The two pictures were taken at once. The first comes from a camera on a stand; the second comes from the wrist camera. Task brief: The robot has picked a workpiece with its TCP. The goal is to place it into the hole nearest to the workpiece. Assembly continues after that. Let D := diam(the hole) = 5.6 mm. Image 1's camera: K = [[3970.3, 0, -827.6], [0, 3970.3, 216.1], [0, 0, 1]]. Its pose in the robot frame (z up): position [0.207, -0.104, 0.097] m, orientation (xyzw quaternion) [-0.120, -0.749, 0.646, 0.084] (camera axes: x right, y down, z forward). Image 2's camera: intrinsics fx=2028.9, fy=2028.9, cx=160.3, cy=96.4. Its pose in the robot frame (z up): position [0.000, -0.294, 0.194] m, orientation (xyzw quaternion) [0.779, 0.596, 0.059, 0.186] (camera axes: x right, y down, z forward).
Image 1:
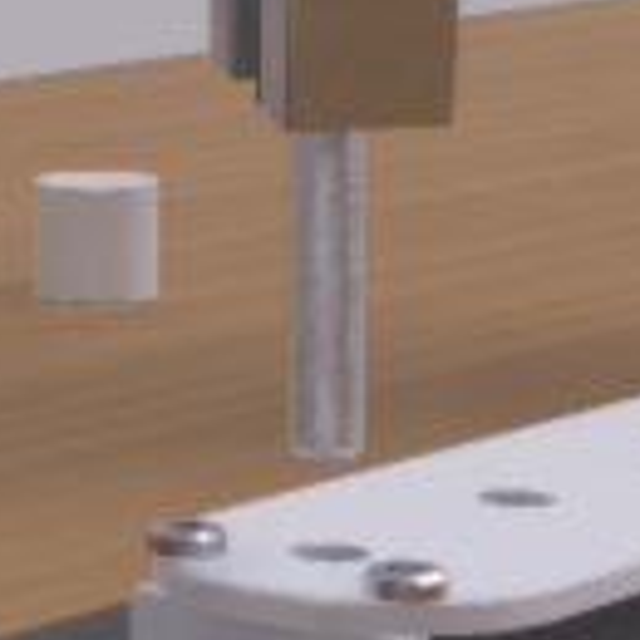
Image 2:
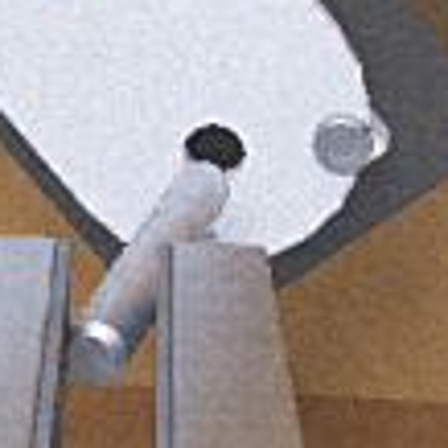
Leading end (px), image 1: (326, 457)
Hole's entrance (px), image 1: (328, 552)
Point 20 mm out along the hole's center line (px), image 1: (333, 256)
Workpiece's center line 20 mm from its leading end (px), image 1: (326, 156)
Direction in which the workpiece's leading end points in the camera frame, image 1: [0.01, 1.00, 0.02]
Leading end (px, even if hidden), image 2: (203, 185)
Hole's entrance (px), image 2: (213, 153)
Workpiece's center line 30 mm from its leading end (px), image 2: (101, 342)
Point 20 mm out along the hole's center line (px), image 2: (186, 253)
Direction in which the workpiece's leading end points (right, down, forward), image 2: [0.26, -0.33, 0.91]
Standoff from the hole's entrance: 6 mm
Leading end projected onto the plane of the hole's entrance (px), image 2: (212, 155)
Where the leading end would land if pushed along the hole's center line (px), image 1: (325, 552)
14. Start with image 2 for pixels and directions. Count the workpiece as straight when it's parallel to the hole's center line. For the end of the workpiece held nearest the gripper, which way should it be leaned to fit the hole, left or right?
right
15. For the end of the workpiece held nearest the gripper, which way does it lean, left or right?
left
